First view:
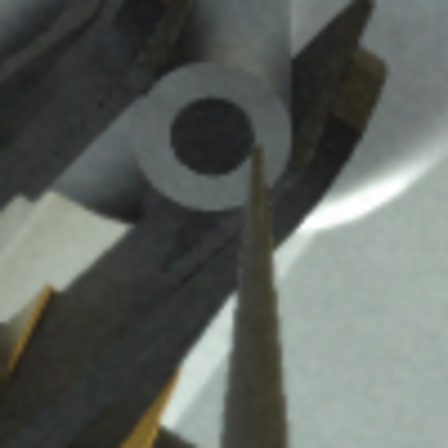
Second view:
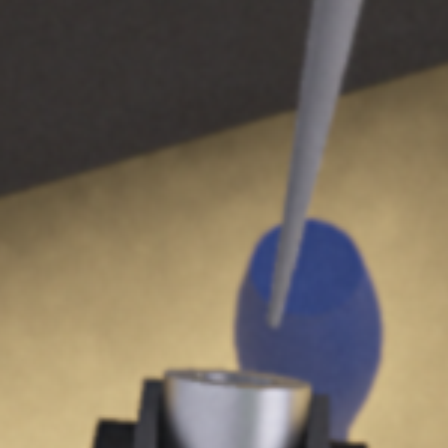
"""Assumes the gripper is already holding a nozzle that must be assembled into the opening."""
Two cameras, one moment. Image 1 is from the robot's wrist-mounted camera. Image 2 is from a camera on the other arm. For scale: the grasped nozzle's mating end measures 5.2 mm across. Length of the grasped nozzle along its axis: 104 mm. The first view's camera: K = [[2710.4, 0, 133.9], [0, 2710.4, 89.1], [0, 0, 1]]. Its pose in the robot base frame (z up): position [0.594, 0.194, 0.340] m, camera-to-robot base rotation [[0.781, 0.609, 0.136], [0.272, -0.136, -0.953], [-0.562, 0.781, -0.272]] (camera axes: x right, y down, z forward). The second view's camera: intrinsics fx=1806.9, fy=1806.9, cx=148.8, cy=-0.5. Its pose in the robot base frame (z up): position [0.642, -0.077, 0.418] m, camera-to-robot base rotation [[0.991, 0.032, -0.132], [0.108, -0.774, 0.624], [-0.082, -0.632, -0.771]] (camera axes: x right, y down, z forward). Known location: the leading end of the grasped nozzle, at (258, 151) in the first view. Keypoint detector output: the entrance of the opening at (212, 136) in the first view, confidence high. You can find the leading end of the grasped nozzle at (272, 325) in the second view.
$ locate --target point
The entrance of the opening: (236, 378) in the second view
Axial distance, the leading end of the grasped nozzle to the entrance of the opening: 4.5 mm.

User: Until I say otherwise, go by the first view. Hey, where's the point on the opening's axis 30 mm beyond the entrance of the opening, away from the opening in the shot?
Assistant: (201, 295)
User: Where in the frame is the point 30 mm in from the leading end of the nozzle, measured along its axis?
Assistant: (255, 392)
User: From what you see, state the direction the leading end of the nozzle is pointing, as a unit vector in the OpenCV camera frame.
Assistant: [0.05, -0.52, 0.85]
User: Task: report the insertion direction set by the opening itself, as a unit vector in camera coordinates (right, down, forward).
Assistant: [0.05, -0.34, 0.94]
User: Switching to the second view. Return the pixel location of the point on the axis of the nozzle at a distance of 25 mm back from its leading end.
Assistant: (330, 37)
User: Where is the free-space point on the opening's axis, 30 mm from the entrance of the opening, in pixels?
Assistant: (265, 21)
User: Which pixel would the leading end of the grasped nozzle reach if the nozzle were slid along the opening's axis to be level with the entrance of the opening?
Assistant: (268, 378)
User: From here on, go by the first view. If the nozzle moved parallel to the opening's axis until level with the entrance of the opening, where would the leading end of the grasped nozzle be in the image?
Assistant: (258, 130)
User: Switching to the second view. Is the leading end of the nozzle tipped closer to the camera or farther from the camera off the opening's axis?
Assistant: Farther
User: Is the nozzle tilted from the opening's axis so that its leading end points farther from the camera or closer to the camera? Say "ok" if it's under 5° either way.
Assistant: Farther
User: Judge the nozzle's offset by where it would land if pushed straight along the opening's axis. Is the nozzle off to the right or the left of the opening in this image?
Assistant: The right
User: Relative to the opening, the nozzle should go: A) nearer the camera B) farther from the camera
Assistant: A
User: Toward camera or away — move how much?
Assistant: 2.6 mm toward the camera.
